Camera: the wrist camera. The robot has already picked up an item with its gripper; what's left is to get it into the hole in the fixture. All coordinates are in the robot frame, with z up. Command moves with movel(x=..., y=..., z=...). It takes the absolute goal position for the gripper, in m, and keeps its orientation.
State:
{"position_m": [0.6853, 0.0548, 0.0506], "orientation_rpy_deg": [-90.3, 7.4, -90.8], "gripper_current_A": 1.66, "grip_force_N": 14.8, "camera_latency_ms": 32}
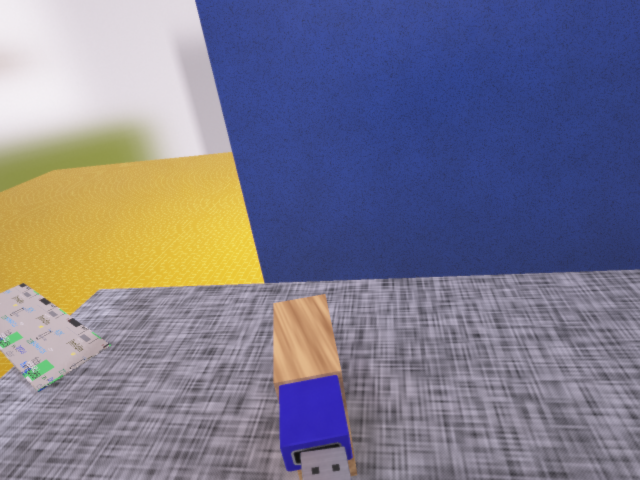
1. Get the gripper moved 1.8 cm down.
movel(x=0.6853, y=0.0548, z=0.0326)
